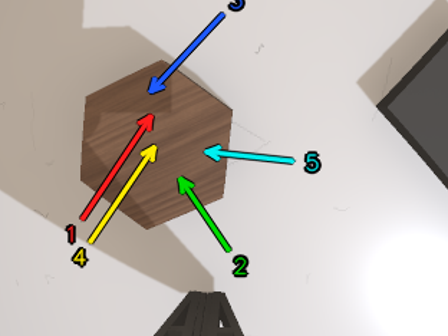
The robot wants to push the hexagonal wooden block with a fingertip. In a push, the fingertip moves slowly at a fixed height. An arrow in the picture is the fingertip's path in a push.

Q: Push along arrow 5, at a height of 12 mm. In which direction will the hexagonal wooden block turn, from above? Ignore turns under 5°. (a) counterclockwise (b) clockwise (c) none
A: c
